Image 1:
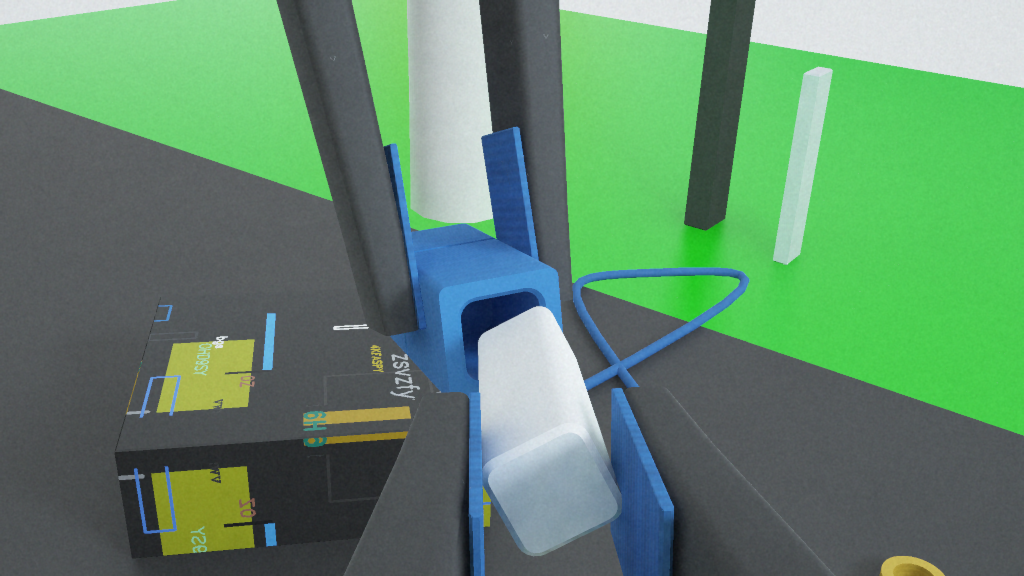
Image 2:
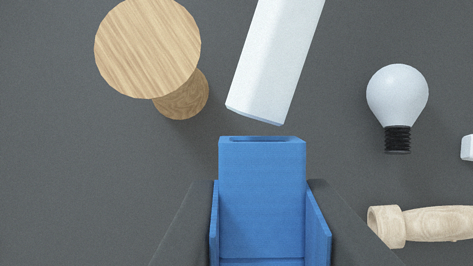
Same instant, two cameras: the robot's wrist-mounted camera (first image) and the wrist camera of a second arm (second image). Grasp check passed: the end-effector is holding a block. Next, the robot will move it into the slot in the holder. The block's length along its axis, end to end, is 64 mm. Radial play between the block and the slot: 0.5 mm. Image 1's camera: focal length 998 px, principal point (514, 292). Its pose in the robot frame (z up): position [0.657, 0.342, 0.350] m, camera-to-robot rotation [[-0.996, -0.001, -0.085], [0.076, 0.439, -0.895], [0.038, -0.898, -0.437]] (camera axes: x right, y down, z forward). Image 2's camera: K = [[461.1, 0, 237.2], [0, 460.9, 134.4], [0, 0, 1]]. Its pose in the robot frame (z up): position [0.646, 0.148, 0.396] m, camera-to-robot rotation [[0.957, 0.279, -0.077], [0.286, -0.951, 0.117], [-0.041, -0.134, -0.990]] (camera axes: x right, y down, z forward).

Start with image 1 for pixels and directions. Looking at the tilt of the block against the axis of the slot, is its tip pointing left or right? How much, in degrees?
18° right
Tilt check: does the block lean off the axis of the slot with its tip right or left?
Right
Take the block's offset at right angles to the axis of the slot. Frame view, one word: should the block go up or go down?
up
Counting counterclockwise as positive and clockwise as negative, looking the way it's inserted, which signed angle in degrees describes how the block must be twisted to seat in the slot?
-22°
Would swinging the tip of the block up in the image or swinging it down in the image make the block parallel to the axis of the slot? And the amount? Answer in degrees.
0°
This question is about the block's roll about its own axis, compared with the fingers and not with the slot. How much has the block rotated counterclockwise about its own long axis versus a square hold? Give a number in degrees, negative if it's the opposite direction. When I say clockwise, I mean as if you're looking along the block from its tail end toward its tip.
27
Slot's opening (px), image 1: (504, 337)
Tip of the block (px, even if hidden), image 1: (527, 353)
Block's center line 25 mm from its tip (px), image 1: (535, 396)
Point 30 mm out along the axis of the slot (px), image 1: (564, 382)
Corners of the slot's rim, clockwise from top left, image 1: (460, 305), (540, 289), (546, 368), (469, 385)
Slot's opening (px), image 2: (259, 139)
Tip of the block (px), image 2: (252, 117)
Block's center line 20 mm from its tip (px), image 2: (273, 55)
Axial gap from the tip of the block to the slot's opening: 7 mm
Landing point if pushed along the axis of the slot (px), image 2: (252, 138)
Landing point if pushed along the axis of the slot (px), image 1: (515, 343)
